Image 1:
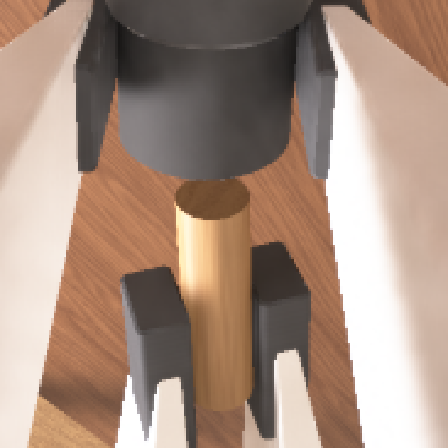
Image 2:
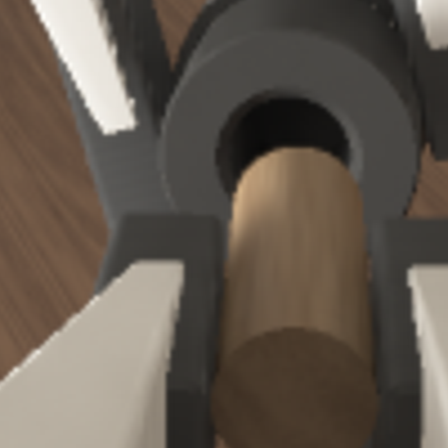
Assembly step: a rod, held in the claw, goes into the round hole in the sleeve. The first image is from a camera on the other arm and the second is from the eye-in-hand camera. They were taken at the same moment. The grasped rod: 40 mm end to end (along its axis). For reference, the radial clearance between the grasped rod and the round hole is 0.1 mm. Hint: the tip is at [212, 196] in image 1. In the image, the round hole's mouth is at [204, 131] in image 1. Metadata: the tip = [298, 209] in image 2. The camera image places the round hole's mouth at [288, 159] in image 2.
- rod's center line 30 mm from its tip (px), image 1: [218, 342]
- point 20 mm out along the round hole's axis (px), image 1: [201, 242]
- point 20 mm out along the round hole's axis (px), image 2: [271, 231]
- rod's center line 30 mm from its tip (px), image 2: [295, 346]
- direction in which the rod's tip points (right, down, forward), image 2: [0.02, -0.40, 0.91]
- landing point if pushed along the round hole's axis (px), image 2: [306, 166]
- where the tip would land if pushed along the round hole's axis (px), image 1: [214, 127]

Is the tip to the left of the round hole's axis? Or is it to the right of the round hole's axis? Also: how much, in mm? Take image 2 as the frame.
right, 2 mm

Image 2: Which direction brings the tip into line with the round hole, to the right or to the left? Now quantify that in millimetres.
left, 2 mm

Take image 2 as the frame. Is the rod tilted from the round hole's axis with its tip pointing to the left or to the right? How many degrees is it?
left, 3°

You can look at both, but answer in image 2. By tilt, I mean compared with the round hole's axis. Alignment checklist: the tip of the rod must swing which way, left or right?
right

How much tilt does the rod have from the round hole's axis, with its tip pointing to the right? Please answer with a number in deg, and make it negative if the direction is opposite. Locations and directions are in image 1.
-3

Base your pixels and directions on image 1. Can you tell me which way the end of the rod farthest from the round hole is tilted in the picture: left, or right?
Right

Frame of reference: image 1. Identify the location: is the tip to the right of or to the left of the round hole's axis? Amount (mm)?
right, 1 mm

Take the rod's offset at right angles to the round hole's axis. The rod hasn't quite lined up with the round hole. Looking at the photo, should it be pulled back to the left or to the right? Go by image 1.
It should be pulled back to the left.
